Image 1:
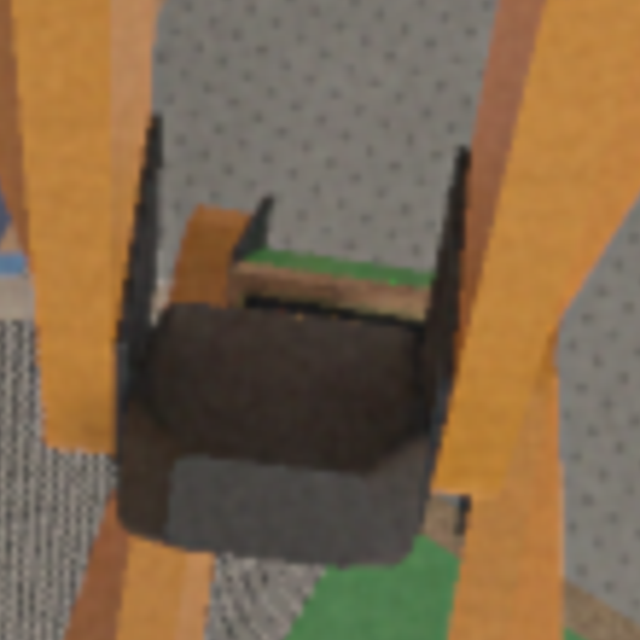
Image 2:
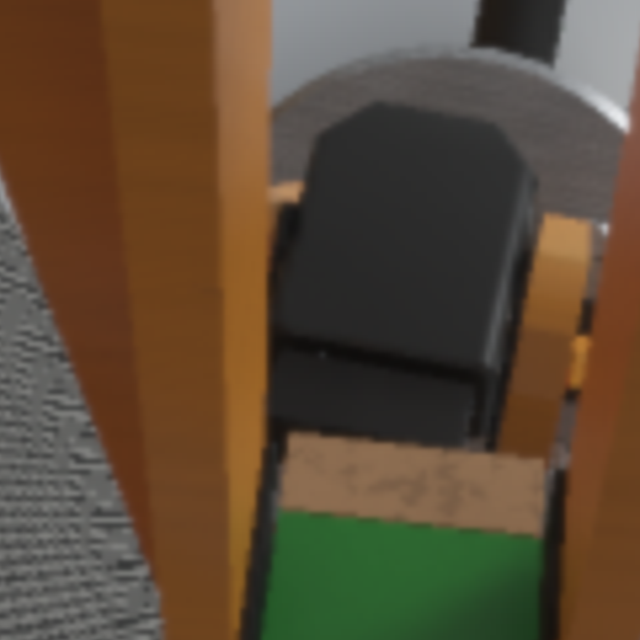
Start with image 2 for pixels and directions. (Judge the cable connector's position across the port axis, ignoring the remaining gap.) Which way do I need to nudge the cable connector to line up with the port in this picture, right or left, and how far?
Right, 4.4 mm

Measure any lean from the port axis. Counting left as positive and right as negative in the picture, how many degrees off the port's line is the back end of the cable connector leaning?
-6°

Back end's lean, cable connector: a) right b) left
a

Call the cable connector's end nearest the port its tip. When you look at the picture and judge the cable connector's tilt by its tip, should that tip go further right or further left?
The tip should go further right.

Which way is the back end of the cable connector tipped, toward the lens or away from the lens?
Toward the lens

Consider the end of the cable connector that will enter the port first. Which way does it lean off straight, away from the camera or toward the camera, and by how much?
Away from the camera, 9°
